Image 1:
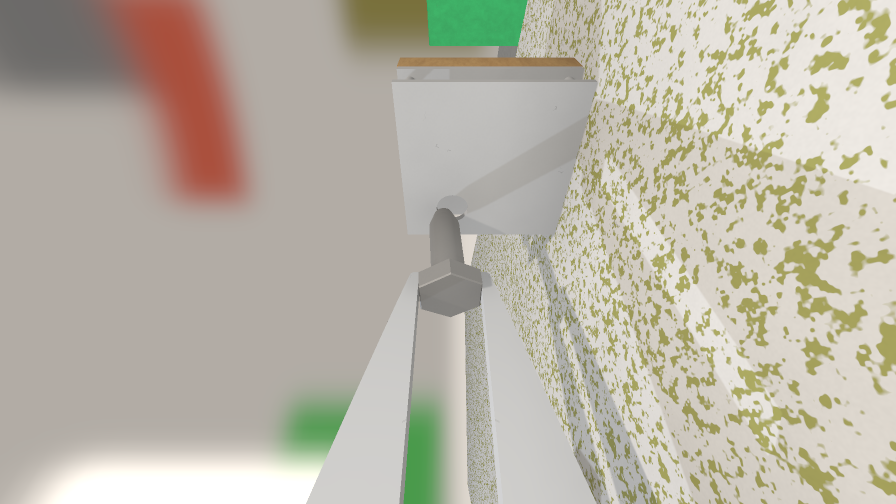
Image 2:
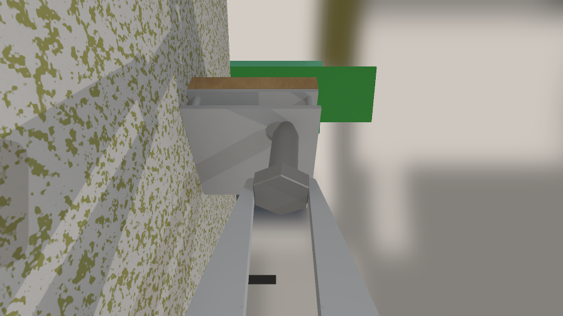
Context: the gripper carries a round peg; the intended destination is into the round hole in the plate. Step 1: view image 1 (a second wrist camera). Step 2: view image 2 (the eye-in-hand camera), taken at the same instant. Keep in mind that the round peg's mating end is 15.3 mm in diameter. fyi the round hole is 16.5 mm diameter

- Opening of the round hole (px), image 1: (452, 208)
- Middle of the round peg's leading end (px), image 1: (443, 215)
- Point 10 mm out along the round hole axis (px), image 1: (452, 220)
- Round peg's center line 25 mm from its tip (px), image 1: (446, 248)
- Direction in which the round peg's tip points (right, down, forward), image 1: [-0.06, -0.70, 0.71]
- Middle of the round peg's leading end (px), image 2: (286, 127)
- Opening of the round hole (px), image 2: (278, 132)
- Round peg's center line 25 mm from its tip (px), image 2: (284, 155)
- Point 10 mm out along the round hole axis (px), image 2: (278, 143)
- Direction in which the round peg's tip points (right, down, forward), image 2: [0.06, -0.68, 0.73]
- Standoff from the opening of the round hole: 0.5 mm
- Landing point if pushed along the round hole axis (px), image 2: (286, 127)
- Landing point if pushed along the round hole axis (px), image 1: (443, 214)
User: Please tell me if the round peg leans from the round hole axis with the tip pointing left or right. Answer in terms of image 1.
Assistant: Left
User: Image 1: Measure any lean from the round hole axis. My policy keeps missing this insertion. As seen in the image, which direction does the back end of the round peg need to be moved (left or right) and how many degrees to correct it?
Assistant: Left, 3.7 degrees
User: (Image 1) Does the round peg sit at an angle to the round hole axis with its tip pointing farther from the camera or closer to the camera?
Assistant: Closer
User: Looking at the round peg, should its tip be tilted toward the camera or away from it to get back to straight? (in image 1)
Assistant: away
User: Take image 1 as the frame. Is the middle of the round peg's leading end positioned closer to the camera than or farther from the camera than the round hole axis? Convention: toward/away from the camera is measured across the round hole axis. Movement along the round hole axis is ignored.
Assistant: Farther
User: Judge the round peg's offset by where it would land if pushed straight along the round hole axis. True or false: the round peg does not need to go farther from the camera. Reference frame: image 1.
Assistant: True
